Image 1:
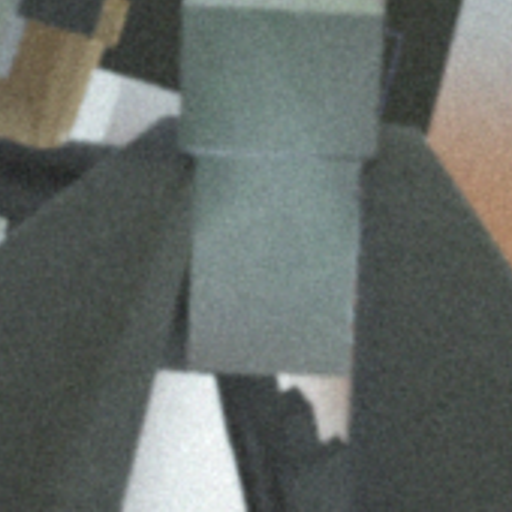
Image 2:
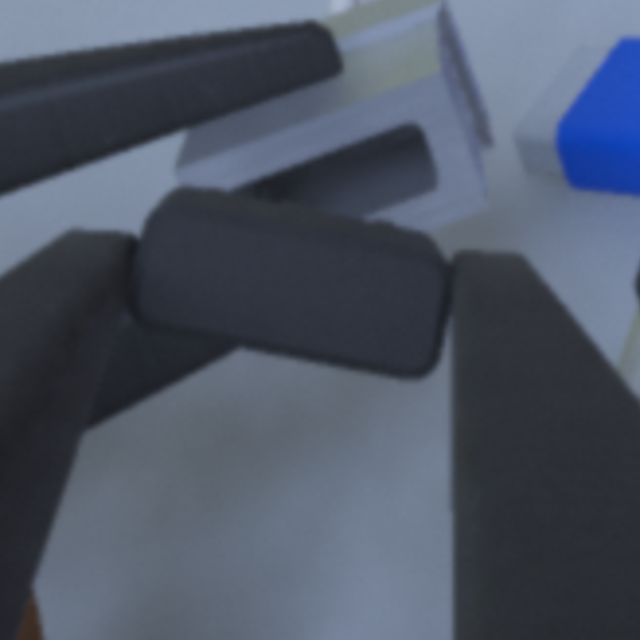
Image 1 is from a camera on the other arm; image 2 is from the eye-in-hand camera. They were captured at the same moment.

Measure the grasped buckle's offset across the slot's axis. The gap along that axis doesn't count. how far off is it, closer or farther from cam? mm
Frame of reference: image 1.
closer, 3.5 mm
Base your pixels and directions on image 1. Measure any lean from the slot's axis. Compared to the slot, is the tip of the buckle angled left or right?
Left.
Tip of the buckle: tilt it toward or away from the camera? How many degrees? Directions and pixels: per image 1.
Away, 6.2°
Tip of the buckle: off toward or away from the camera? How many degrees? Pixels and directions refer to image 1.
Toward, 6.2°
